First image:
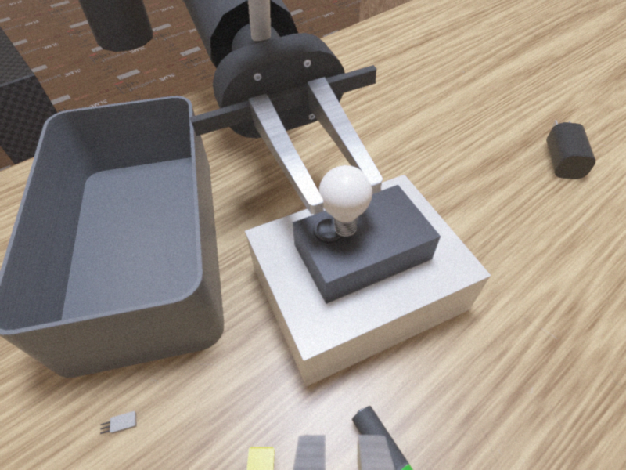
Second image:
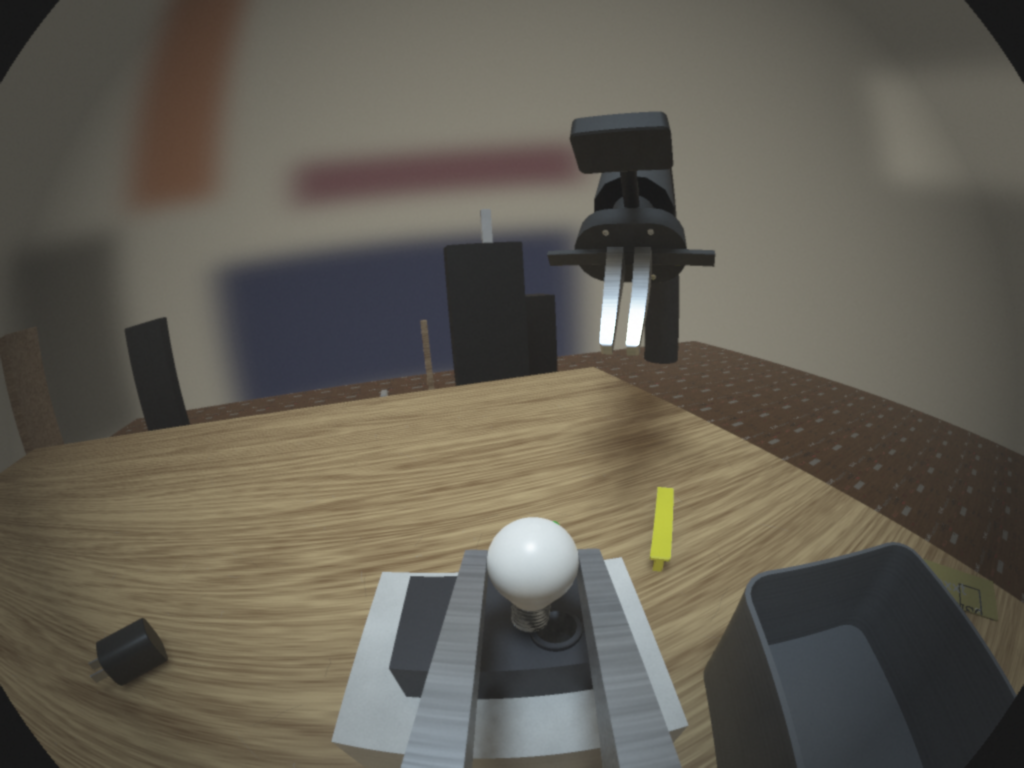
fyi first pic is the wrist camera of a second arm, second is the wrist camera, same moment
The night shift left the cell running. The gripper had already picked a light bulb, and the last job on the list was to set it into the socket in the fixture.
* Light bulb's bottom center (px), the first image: (345, 228)
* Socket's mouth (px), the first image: (329, 227)
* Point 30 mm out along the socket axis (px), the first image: (329, 193)
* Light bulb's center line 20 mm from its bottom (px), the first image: (345, 206)
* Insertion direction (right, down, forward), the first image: [0.01, 0.61, 0.79]
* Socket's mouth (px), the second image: (556, 626)
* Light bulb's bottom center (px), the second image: (530, 618)
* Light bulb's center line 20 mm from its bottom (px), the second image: (531, 584)
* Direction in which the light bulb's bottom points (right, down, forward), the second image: [0.01, 0.96, 0.30]
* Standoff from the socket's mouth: 1 mm
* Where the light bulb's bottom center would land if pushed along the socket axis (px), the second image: (530, 619)
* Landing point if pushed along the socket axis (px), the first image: (345, 228)
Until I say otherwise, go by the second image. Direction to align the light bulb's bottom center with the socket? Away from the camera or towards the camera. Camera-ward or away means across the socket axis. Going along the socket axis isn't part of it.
Towards
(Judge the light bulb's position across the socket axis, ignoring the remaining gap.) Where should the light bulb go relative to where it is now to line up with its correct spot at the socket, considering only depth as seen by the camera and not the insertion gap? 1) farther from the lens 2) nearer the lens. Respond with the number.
2
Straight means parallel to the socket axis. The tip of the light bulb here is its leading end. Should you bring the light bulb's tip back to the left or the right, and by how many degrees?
The right, 3°
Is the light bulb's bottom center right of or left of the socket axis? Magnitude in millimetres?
9 mm left
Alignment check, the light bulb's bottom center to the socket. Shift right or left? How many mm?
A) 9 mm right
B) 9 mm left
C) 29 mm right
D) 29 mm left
A
